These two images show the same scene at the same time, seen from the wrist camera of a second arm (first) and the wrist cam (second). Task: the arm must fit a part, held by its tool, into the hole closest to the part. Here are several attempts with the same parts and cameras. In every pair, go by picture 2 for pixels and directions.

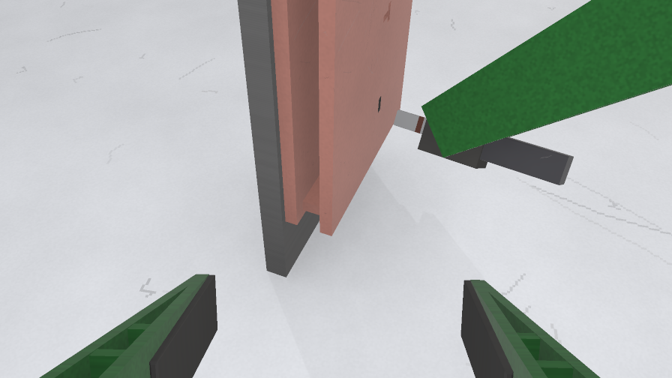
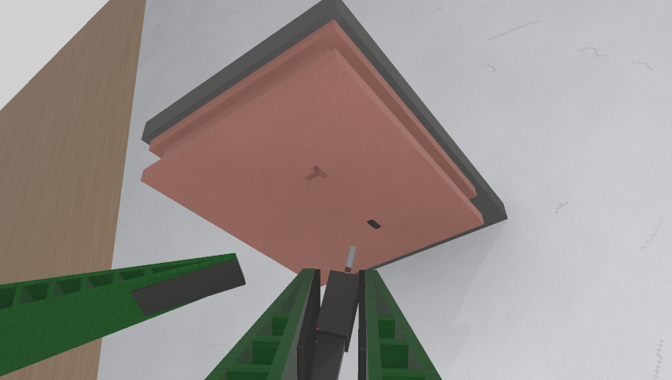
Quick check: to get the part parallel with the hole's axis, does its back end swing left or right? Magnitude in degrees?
15° right
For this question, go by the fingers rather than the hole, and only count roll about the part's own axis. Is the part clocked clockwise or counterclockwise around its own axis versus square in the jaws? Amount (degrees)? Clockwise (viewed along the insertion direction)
0°
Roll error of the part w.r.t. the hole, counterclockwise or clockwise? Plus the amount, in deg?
35° clockwise
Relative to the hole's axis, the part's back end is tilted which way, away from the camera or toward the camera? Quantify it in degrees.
1° away

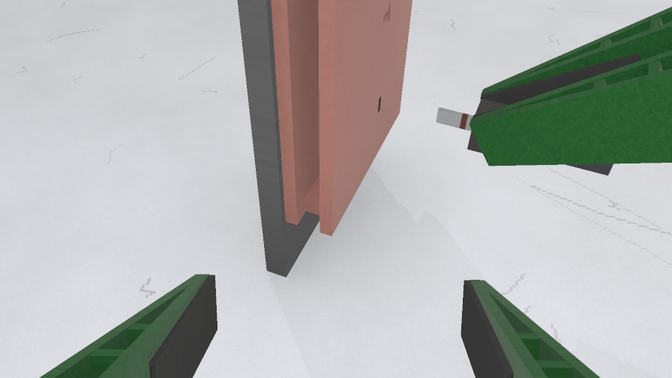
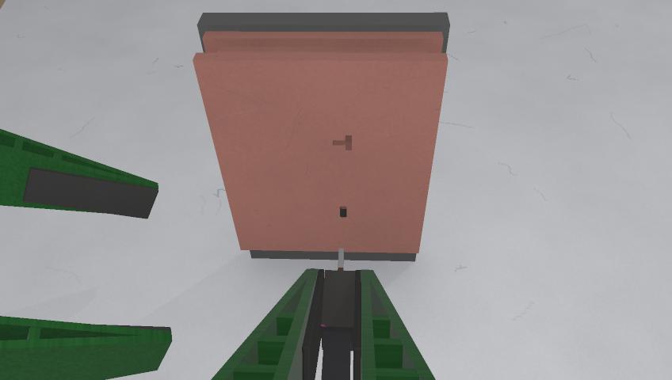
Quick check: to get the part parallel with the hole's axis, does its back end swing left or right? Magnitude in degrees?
0°
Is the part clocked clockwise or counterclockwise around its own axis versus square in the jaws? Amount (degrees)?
1° clockwise
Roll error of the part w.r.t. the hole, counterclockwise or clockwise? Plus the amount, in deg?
1° clockwise
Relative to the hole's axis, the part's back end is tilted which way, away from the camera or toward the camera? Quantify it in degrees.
0°

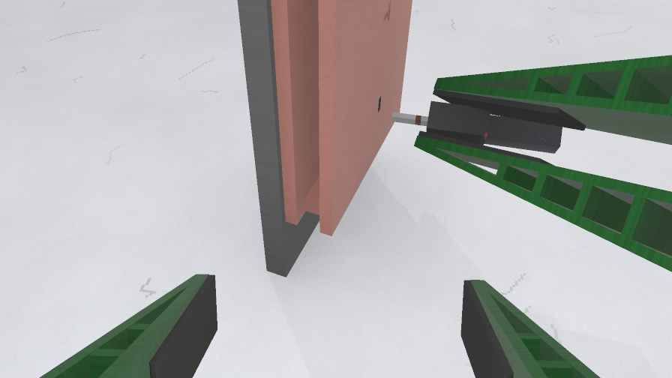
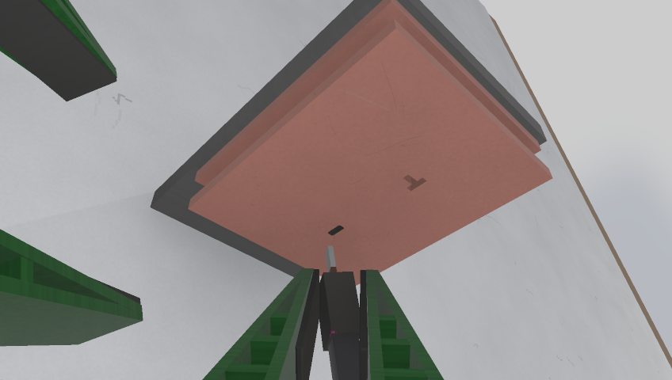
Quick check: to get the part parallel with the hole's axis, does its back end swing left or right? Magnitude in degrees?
7° left
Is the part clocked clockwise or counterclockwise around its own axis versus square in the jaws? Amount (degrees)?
13° clockwise
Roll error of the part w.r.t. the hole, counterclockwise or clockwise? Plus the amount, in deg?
33° counterclockwise
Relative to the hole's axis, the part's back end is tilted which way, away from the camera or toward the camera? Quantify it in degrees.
5° away

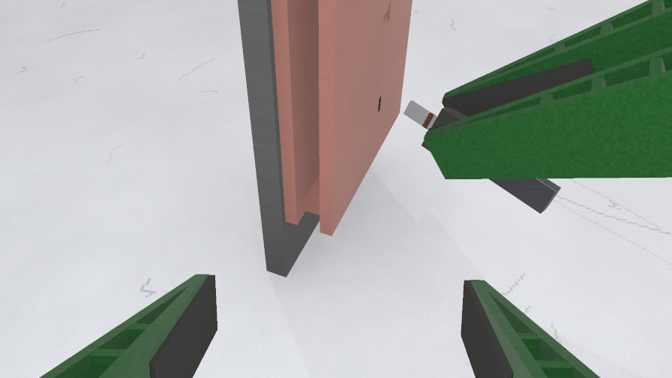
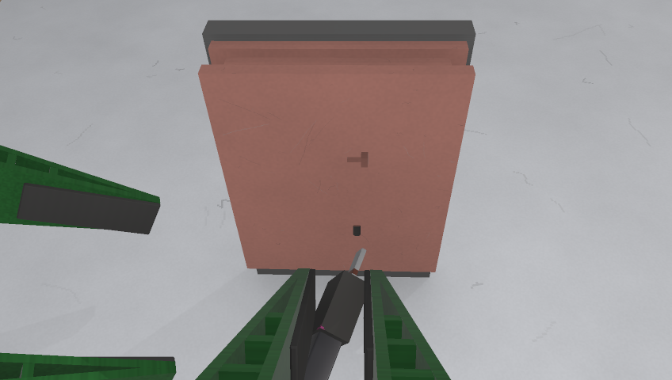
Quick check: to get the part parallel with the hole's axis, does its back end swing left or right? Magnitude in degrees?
19° right
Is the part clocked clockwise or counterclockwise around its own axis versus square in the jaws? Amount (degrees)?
25° clockwise
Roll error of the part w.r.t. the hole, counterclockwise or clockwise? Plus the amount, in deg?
26° clockwise
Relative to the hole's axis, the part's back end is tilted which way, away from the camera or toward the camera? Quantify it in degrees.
9° away

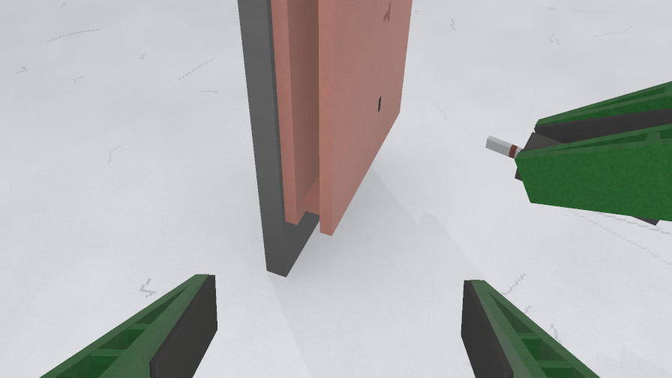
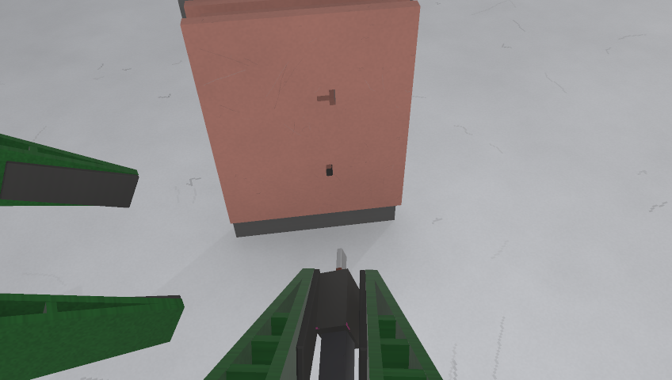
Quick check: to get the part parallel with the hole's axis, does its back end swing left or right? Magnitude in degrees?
10° right
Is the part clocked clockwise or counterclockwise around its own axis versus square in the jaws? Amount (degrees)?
18° counterclockwise
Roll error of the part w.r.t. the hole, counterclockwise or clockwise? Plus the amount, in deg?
18° counterclockwise
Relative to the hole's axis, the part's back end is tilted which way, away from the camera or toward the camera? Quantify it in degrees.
0°
